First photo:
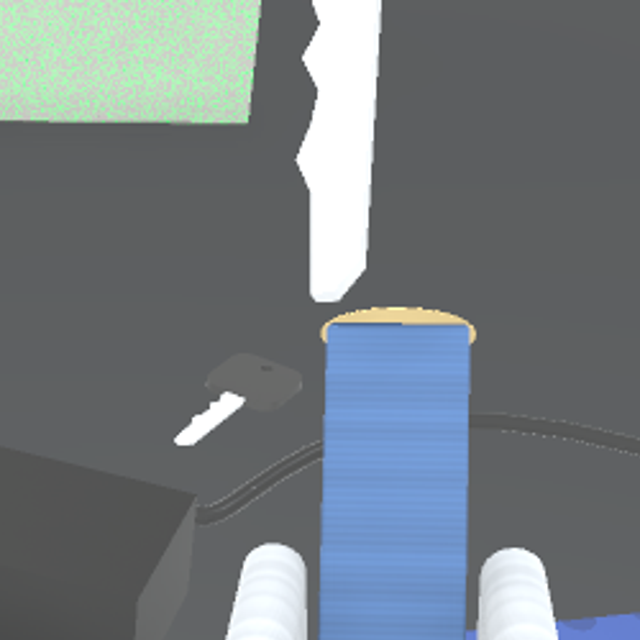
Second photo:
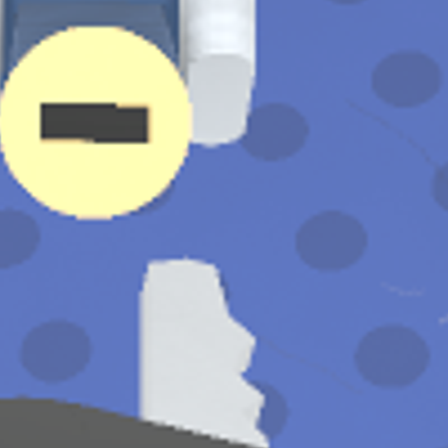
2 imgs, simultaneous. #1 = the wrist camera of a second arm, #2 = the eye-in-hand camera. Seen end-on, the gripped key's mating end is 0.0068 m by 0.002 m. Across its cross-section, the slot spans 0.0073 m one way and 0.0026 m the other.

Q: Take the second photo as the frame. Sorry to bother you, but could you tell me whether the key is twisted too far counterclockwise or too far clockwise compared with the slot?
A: Clockwise
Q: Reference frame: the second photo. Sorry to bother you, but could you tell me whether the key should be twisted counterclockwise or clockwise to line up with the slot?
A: Counterclockwise
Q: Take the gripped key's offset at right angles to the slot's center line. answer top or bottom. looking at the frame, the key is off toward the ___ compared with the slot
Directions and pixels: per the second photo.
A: bottom
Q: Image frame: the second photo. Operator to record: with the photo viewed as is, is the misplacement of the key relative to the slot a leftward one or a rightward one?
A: Rightward
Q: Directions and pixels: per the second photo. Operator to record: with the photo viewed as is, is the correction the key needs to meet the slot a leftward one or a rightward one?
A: Leftward
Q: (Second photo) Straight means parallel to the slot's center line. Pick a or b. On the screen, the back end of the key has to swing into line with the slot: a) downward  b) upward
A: b
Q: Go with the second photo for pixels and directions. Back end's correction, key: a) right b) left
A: a
